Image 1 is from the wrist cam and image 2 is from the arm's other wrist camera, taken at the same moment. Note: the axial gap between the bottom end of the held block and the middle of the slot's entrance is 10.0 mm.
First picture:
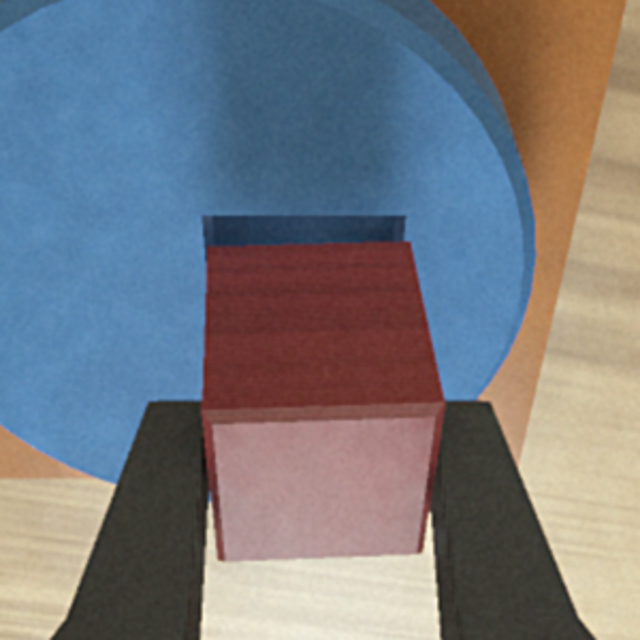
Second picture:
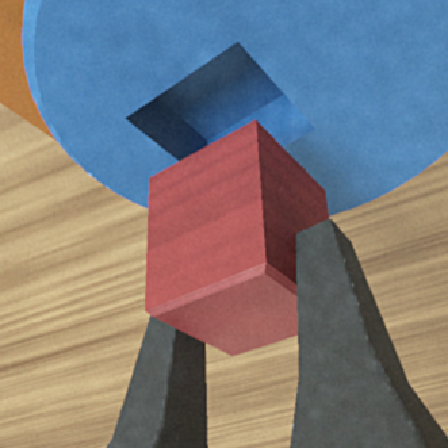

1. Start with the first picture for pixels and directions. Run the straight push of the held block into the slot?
No. Swing the held block's rear end 3° left, pivoting on its leading end. Shift the held block 4.4 mm away from the camera. Then guide it straight in.
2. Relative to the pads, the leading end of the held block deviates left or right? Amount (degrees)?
Left, 3°
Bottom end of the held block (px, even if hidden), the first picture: x=308, y=319
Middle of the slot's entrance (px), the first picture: x=303, y=299
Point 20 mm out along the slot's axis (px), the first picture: x=303, y=403
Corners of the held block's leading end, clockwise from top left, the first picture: x=216, y=249, x=400, y=244, x=388, y=381, x=226, y=386
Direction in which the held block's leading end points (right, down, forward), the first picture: [-0.05, -0.73, 0.68]
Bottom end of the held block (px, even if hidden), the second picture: x=239, y=180
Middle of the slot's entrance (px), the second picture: x=222, y=123
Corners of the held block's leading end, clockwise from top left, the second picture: x=157, y=174, x=253, y=121, x=317, y=185, x=227, y=227
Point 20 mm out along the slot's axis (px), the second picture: x=231, y=212
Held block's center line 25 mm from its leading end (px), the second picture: x=245, y=304
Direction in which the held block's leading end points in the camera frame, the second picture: [-0.04, -0.89, 0.46]
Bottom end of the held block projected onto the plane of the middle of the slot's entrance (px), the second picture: x=234, y=138
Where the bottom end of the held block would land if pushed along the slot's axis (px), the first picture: x=308, y=270
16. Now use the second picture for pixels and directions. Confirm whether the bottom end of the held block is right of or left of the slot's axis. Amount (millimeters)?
Right, 1.9 mm
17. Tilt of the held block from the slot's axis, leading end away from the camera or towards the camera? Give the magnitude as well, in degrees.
Towards, 1°
